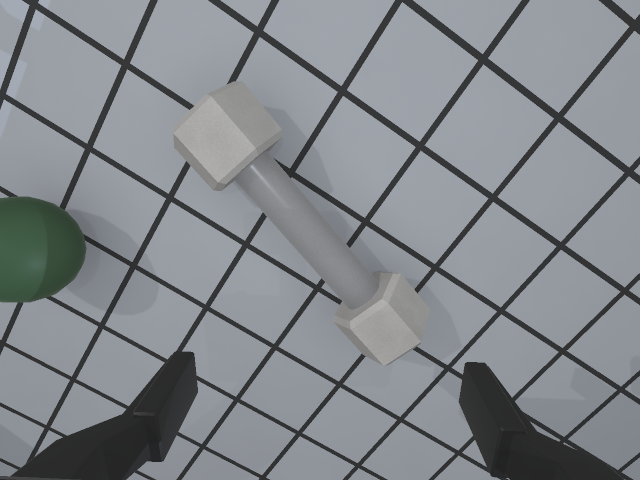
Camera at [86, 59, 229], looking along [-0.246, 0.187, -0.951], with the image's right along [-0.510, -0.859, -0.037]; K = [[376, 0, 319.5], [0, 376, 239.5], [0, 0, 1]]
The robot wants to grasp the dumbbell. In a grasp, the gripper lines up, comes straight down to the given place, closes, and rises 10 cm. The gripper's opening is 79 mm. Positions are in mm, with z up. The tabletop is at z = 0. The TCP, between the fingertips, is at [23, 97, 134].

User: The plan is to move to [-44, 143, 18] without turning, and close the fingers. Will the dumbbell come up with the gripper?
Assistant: No.

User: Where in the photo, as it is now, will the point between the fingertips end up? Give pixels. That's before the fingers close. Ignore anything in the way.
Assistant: [322, 364]

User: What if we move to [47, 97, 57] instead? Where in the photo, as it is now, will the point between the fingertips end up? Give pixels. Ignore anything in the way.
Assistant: [305, 234]

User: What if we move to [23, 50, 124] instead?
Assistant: [464, 289]
